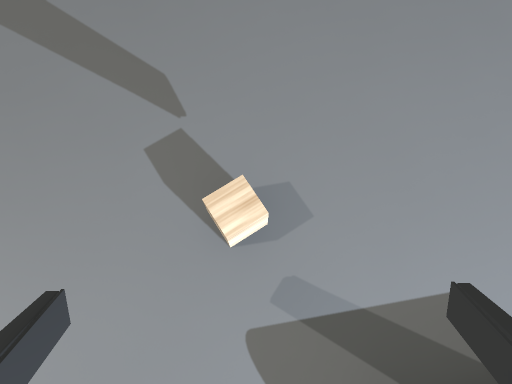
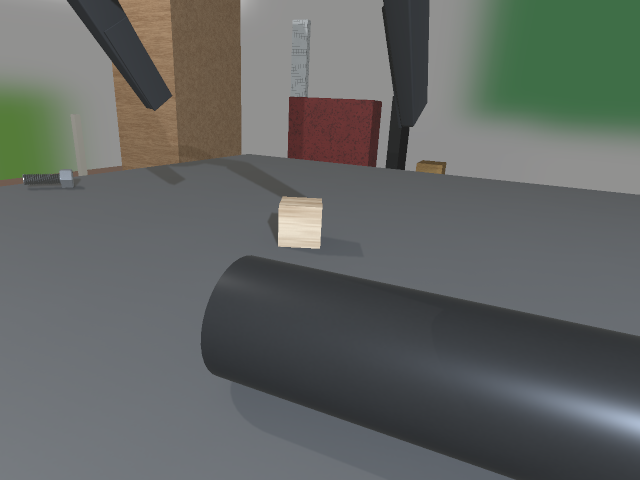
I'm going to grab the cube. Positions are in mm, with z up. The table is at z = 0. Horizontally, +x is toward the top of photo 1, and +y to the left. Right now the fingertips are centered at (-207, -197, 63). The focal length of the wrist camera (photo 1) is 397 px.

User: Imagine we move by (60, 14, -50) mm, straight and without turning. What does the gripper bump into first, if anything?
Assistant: Nothing
